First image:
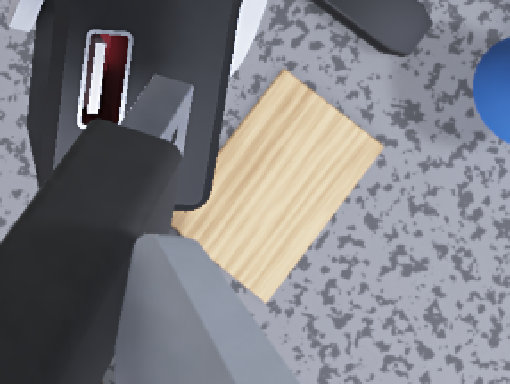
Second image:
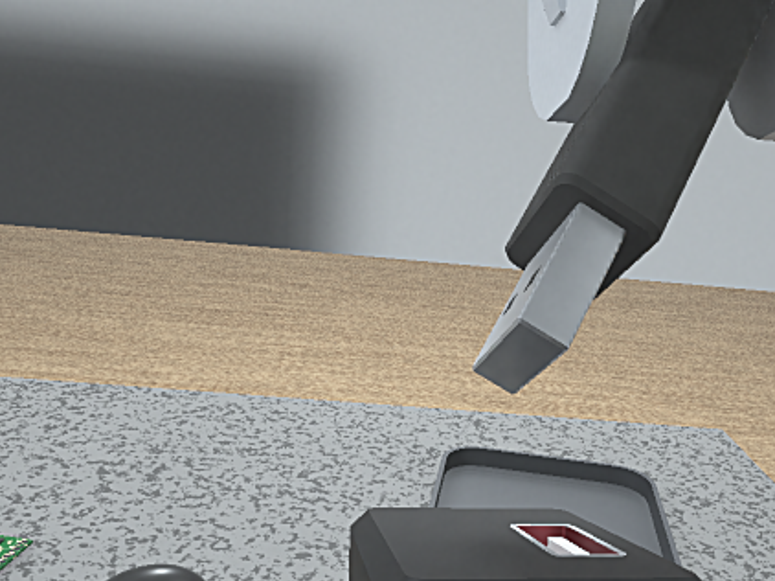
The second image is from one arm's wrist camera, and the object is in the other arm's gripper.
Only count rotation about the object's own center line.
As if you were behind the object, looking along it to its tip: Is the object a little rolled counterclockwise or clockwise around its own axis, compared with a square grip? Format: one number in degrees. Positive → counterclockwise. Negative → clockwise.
+5
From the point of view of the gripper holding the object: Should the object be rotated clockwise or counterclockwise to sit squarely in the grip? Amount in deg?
Clockwise, 5 degrees
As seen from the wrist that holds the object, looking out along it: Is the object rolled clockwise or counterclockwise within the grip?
Counterclockwise
